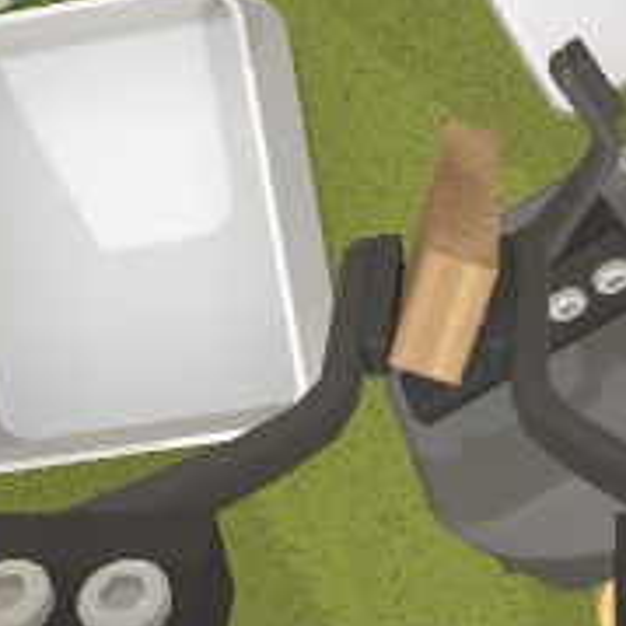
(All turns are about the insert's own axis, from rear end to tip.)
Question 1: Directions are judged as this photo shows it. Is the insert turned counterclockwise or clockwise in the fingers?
Clockwise

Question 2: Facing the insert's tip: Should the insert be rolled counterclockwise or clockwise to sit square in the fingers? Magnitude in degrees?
Clockwise, 19.2°

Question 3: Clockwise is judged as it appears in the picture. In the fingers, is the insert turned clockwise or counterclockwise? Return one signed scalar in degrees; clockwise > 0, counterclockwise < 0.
19.2

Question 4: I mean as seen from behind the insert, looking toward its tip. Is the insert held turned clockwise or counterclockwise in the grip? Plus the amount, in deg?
Clockwise, 19.2°
